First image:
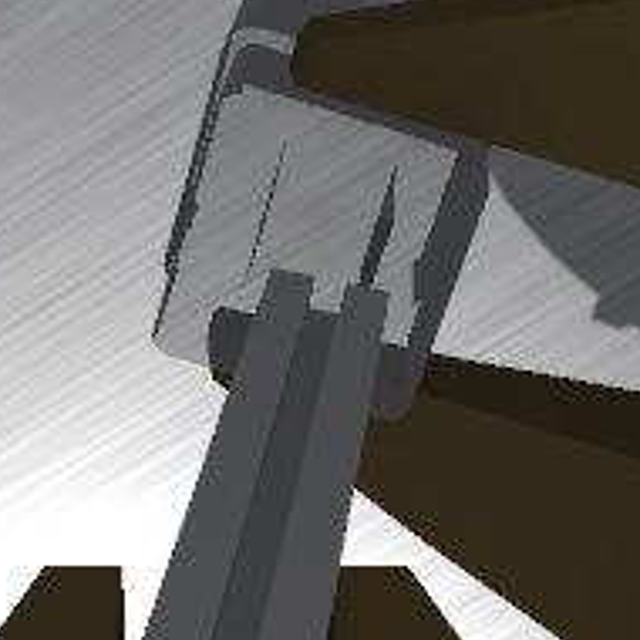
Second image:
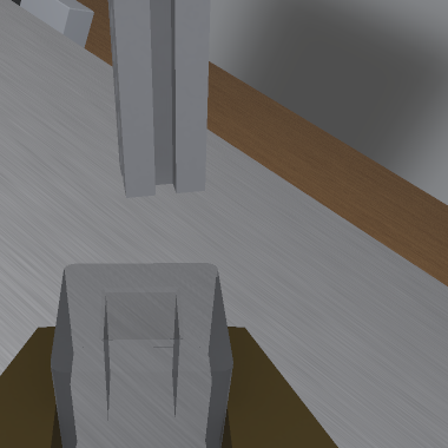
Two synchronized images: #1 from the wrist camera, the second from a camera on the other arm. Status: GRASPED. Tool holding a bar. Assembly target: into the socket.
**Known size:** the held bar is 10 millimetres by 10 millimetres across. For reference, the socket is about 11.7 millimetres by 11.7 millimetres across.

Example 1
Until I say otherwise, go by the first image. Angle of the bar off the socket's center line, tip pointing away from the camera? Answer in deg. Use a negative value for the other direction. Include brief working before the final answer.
If it were straight, the bar would be seen about 22° from end-on
It's seen about 24° from end-on
Its rear end leans 24 - 22 = 2° away from the camera, so its tip points toward the camera
Final answer: -2

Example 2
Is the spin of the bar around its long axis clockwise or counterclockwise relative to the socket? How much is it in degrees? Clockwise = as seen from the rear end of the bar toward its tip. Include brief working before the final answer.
Across its tip, its midline runs from (260,322) to (377,347)
Matched to the socket, that would run from (262,316) to (376,352)
So it's rolled about 6° counterclockwise
Final answer: 6 degrees counterclockwise

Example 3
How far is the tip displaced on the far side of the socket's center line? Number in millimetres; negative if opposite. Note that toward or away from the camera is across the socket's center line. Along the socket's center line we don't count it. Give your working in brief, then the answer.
The first image: tip at (319,334), socket at (315,264)
The second image: tip at (160,177), socket at (141,312)
Let g be the gap along the axis, d the offset away from the first image's camera, and s the offset to the right in the first image
s ≈ 1.2 mm
In the first image it looks 5.6 mm out along the axis: 0.33 g + 0.94 d - 0.01 s = 5.6
In the second image it looks 17.7 mm out along the axis: 0.77 g - 0.11 d - 0.63 s = 17.7
Solving: g = 23.6 mm, d = -2.3 mm
Final answer: -2.3

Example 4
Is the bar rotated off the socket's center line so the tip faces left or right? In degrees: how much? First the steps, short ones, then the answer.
Tip at (319,334)
30 mm back along its center line: (274,504)
If it were straight, that would be at (298,495)
The difference has a component of 22.1 px left
At about 14.48 px/mm, that's 22.1 / 14.48 = 1.5 mm
Its rear end leans asin(1.5 / 30) = 3° that way, so its tip points right
Final answer: 3 degrees right

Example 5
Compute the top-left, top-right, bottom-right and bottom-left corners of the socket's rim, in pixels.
(274,190), (393,225), (354,337), (240,302)

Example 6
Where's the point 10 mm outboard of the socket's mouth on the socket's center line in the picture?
(309,301)

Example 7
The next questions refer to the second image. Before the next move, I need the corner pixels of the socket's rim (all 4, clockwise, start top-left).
(105,289), (176,289), (180,336), (103,337)

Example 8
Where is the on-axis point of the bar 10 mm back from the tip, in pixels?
(158,99)

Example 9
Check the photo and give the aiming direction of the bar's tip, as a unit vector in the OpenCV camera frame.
[0.04, 0.75, 0.66]

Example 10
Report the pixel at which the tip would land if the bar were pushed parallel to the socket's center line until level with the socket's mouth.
(157,315)

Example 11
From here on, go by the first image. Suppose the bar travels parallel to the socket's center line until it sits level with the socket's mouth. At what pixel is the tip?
(331,242)

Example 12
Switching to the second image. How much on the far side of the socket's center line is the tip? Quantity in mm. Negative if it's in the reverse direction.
-0.7

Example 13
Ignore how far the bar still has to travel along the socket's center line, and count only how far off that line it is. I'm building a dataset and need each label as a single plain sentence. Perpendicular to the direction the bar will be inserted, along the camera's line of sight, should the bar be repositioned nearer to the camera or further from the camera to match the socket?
It should be repositioned further from the camera.
